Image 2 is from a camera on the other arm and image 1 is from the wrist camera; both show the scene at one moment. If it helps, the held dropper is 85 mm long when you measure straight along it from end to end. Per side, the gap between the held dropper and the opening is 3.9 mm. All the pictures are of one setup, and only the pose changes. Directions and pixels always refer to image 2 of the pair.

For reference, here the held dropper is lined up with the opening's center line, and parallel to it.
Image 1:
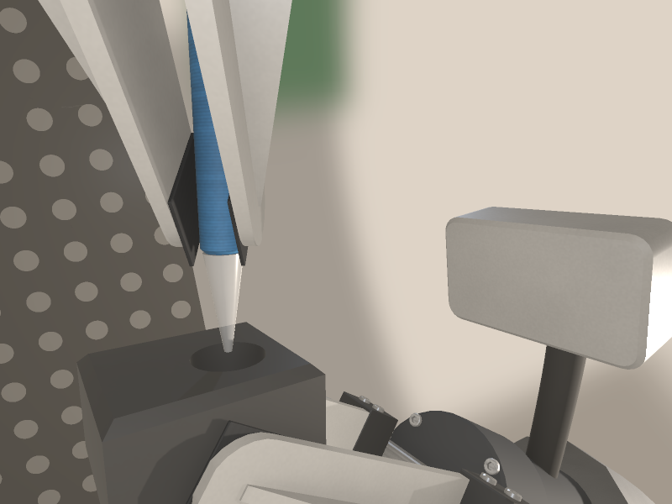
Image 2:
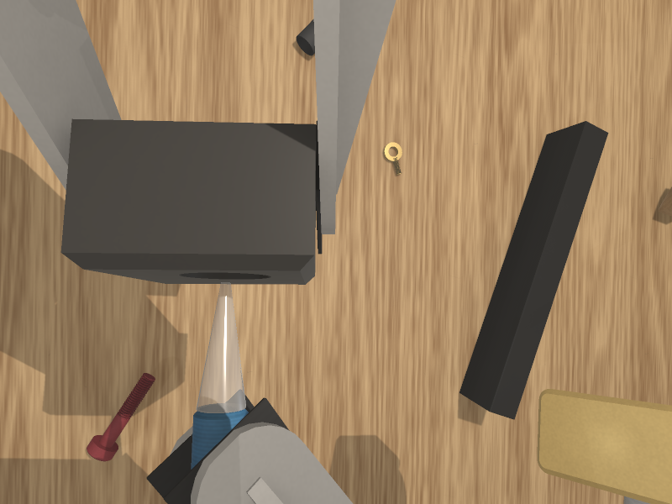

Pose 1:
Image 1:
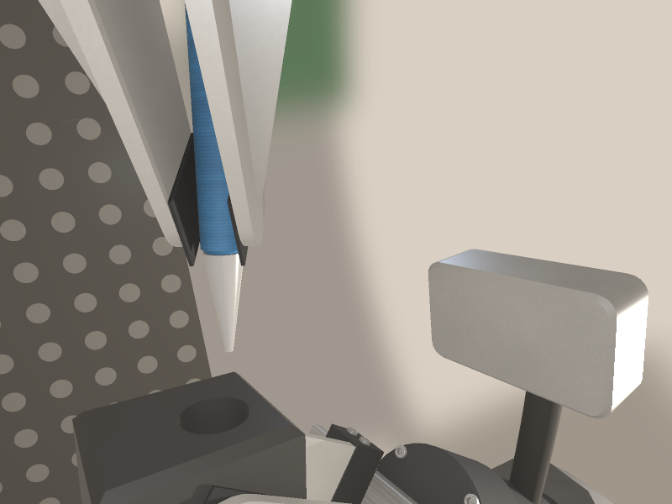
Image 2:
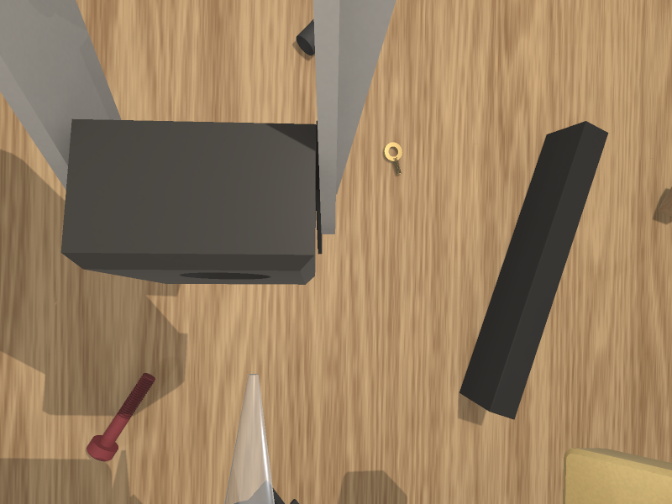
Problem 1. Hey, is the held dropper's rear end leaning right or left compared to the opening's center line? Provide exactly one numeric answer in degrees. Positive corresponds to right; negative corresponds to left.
0

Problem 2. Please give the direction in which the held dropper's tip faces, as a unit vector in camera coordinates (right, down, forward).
[0.01, -0.99, 0.12]

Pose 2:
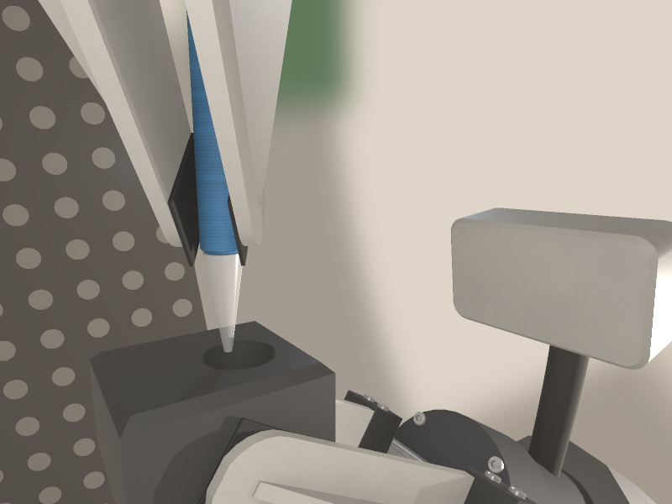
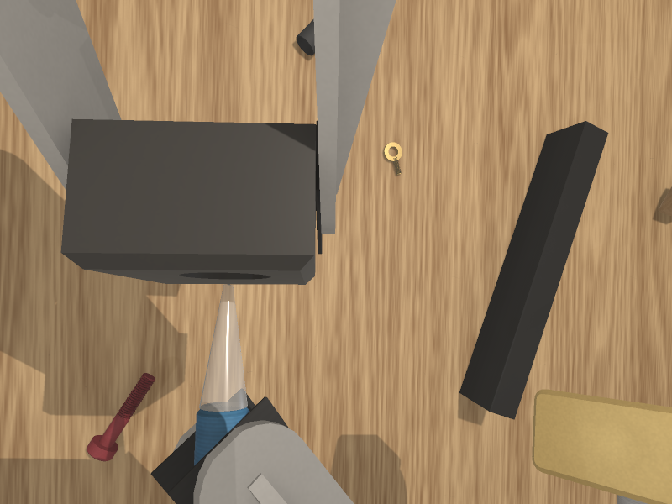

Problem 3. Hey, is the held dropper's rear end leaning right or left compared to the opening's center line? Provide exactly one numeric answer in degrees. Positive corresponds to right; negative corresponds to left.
0

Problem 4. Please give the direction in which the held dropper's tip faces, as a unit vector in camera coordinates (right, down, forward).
[0.01, -0.99, 0.13]

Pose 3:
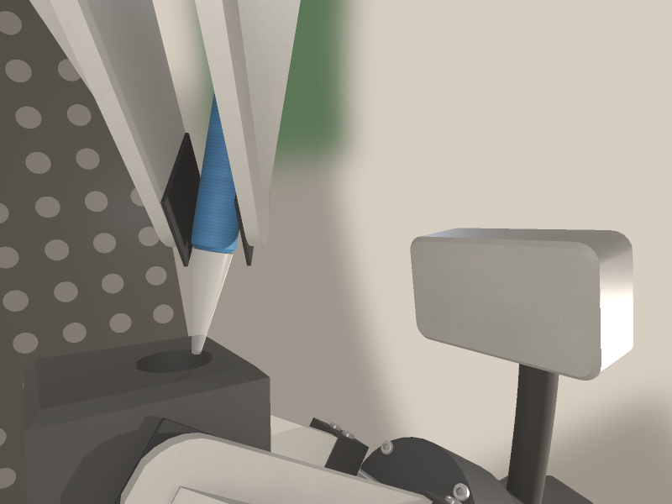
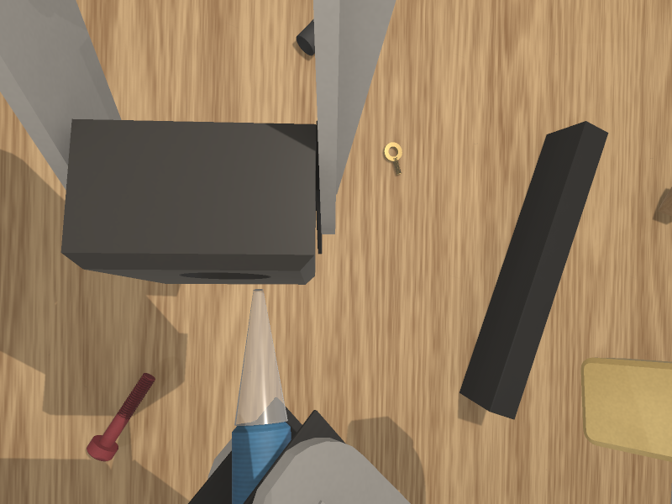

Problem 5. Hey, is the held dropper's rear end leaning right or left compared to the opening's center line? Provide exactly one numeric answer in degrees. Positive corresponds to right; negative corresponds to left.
2

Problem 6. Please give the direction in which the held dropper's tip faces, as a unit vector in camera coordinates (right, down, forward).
[-0.07, -0.96, 0.28]
